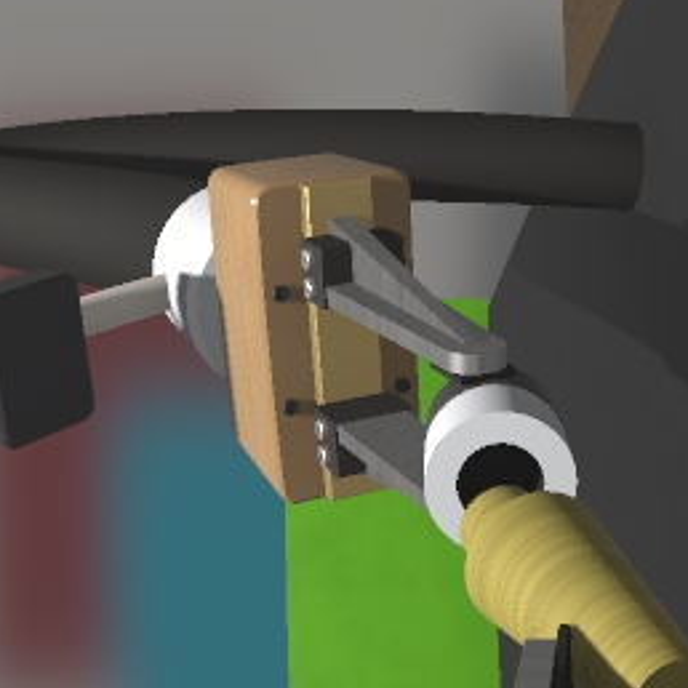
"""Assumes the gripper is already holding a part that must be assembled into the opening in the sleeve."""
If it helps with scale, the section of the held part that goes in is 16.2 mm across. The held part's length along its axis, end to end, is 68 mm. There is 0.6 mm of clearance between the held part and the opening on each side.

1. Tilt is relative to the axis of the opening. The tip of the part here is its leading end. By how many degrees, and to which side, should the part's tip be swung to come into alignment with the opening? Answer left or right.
18 degrees, right
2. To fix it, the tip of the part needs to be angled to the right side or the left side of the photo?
It needs to be angled to the right side.
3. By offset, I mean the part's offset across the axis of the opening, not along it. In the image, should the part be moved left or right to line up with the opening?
Right
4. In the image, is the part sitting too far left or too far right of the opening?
Left
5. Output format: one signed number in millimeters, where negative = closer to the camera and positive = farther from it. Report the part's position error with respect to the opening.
3
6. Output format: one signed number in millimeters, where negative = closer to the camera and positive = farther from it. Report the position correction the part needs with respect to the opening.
-3
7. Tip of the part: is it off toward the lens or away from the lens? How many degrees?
Toward the lens, 2°
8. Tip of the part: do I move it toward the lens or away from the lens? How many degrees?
Away from the lens, 2°
